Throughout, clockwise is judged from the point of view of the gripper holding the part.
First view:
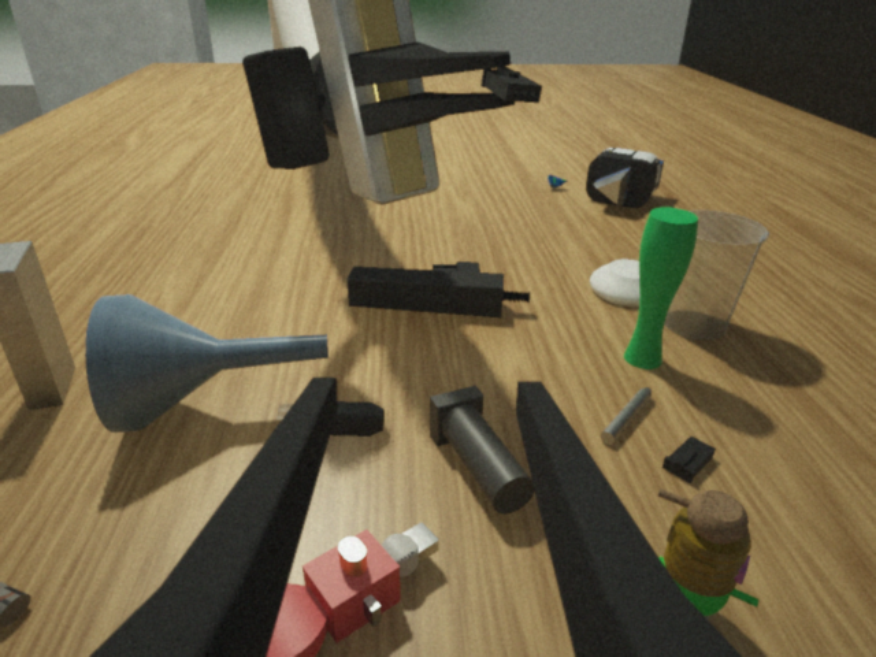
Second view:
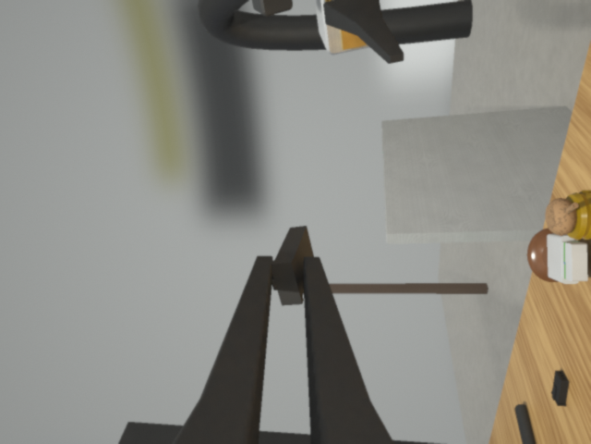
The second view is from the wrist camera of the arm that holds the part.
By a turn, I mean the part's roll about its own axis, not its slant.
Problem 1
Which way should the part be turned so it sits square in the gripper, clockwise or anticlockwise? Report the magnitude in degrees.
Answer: 15° clockwise
